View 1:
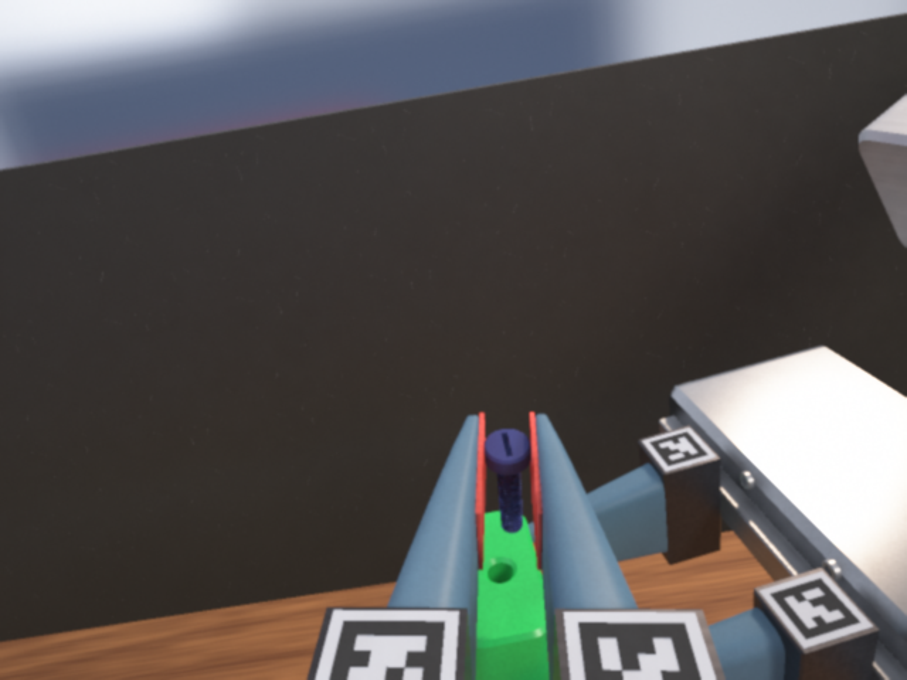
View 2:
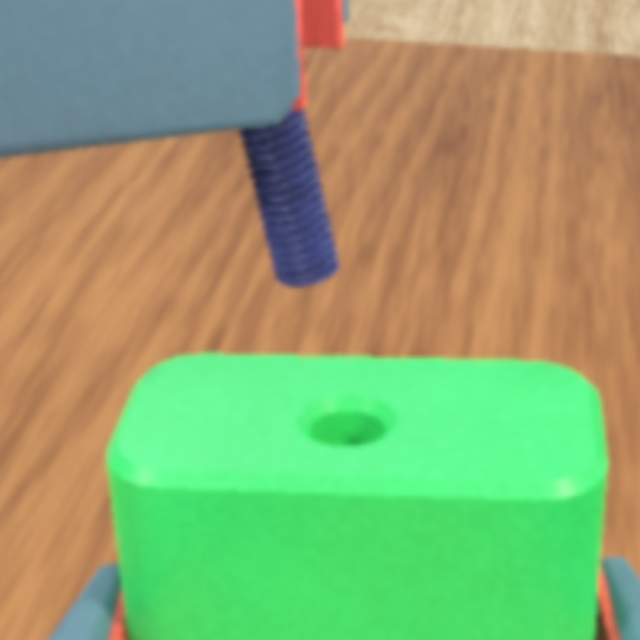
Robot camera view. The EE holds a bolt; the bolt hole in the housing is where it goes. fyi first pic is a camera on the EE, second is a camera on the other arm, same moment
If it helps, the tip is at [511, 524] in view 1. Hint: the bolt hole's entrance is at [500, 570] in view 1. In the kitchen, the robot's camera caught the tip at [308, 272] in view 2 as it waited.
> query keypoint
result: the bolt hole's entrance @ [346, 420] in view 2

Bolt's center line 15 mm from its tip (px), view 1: [509, 479]
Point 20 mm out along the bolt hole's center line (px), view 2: [340, 189]
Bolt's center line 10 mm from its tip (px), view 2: [278, 148]
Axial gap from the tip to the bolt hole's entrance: 15.2 mm
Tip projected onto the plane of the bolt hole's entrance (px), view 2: [315, 446]
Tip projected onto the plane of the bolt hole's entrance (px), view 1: [519, 573]
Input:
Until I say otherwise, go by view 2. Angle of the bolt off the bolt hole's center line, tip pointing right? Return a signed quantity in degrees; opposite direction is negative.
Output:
10
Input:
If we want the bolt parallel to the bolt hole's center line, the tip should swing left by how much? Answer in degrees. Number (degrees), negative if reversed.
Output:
10
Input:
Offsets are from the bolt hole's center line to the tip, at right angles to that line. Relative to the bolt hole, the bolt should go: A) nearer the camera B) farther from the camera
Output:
B
